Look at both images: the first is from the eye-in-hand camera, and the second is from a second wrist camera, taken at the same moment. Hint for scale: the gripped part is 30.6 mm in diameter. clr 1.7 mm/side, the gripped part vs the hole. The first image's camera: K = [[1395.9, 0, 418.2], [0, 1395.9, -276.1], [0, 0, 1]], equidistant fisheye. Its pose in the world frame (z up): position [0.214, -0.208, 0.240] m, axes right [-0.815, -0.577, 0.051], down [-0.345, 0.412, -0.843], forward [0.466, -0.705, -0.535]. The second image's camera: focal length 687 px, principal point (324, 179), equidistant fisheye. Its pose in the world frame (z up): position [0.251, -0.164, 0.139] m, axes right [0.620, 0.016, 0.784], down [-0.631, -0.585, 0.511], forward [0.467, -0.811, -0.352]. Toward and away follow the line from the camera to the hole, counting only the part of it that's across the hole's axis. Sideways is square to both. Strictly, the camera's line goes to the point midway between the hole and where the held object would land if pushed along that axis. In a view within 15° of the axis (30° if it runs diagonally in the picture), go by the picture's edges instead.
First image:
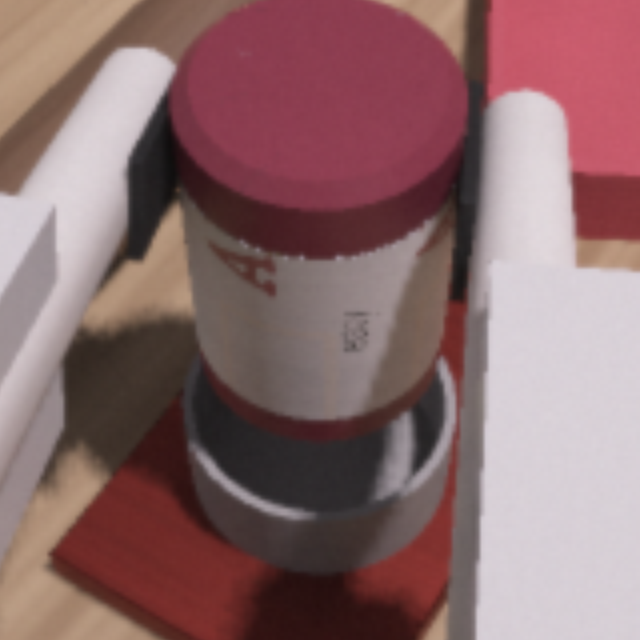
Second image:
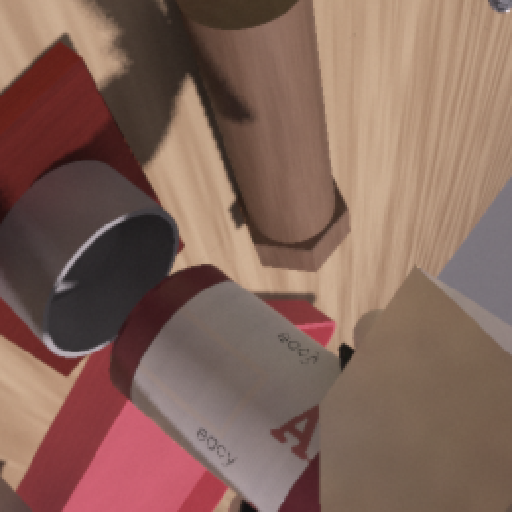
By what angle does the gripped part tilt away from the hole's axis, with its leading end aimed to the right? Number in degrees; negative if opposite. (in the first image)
+0.2
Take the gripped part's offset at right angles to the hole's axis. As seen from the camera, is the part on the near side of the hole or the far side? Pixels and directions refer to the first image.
far
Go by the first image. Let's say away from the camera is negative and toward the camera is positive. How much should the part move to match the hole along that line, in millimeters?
+1.2 mm
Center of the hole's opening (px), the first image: (319, 401)
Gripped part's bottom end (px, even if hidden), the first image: (319, 346)
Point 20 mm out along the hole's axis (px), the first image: (319, 322)
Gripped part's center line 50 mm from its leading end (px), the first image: (318, 86)
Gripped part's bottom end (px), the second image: (161, 323)
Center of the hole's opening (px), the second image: (114, 285)
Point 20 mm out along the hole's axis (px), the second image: (185, 347)
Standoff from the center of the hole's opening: 12.6 mm
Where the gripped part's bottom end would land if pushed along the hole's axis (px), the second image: (118, 285)
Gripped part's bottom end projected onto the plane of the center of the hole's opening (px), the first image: (320, 394)
